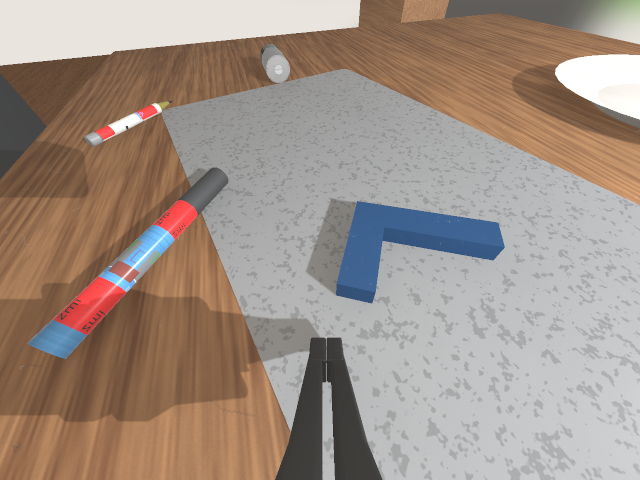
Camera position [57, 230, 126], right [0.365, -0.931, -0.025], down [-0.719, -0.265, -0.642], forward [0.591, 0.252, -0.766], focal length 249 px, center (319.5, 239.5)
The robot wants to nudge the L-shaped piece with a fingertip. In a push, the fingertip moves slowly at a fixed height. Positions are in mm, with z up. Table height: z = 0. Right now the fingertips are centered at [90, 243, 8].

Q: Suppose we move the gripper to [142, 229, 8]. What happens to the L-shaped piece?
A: It slides along with almost no turn.

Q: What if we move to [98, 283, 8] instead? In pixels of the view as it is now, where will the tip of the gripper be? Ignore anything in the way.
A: [258, 303]

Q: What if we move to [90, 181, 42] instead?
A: [526, 391]

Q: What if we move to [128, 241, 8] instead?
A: [352, 280]

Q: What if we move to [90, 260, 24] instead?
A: [287, 320]
